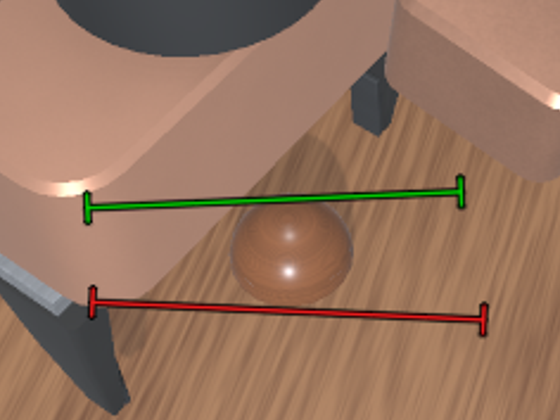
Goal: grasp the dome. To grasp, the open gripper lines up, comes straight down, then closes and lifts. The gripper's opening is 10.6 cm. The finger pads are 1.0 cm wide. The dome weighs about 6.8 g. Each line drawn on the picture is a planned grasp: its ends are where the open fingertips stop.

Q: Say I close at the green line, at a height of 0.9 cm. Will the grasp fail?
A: Yes.
